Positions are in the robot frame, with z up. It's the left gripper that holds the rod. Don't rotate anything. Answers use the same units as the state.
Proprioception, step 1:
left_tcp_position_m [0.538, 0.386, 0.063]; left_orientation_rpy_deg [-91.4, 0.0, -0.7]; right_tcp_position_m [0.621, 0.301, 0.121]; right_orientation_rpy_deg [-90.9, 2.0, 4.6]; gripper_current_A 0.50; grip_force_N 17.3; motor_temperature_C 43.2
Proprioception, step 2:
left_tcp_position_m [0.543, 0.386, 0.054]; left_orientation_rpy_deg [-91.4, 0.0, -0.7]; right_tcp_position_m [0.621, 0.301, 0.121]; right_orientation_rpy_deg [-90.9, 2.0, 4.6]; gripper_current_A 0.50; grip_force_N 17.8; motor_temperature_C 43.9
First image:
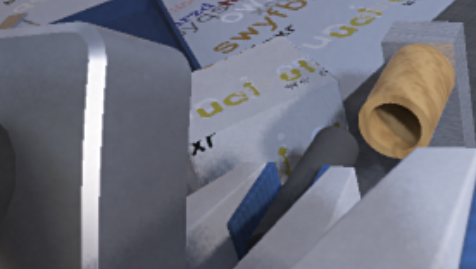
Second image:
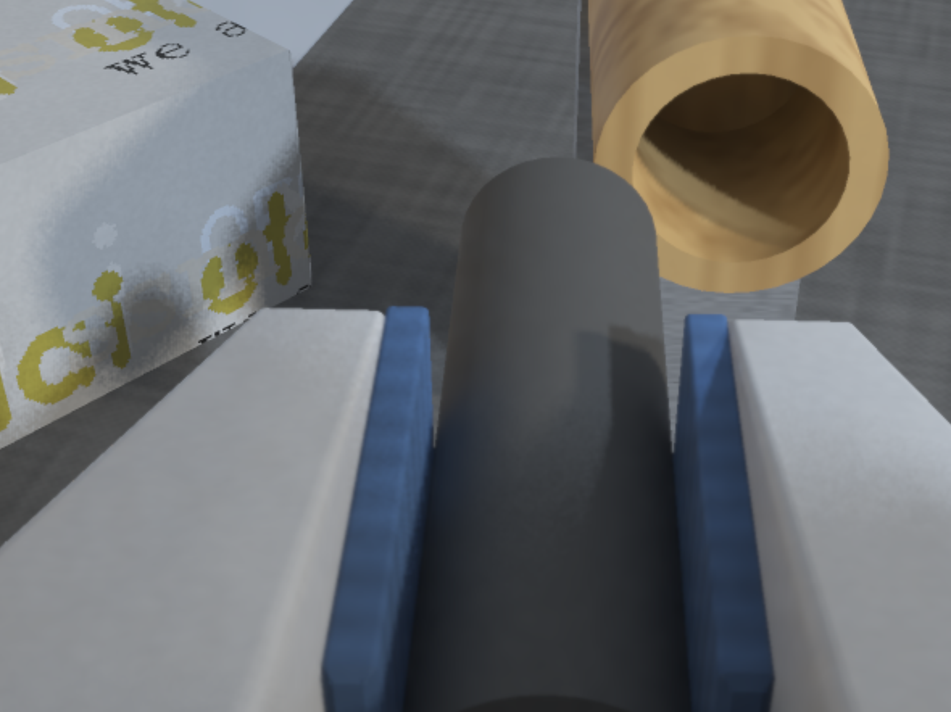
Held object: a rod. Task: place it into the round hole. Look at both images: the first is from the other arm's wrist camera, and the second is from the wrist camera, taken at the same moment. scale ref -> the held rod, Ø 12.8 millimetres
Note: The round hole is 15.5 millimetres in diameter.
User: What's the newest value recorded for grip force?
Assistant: 17.8 N

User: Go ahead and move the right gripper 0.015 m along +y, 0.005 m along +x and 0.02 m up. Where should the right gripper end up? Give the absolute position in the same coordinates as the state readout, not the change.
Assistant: [0.626, 0.316, 0.141]
